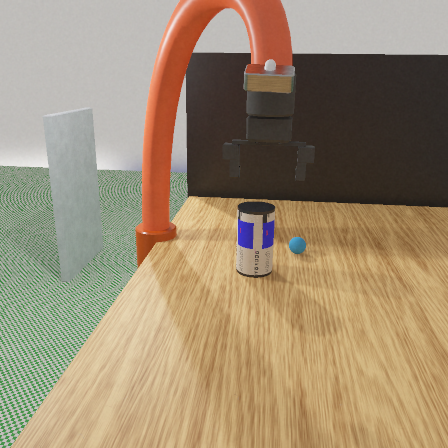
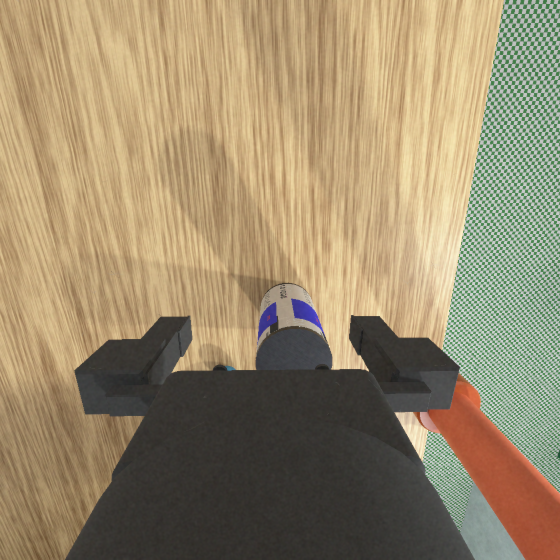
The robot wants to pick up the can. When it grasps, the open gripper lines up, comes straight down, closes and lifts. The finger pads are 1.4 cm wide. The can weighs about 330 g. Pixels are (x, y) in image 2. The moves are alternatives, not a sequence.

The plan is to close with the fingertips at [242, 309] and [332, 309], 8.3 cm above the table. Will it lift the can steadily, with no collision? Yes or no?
No

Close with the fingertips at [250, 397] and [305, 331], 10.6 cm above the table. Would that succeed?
No.

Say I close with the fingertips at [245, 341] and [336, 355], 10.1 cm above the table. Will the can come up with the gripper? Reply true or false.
true

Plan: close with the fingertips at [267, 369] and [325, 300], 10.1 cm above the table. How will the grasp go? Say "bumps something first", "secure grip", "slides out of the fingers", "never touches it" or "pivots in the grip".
bumps something first

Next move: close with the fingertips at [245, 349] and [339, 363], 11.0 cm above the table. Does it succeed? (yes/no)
yes

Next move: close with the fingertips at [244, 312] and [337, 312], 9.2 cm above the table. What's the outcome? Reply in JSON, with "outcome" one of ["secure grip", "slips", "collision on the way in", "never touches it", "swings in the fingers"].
{"outcome": "slips"}
